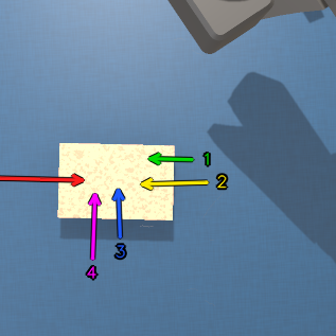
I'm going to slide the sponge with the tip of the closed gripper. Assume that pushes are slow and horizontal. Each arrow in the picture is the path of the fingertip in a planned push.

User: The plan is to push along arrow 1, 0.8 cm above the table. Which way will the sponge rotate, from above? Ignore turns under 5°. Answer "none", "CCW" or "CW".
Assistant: CCW
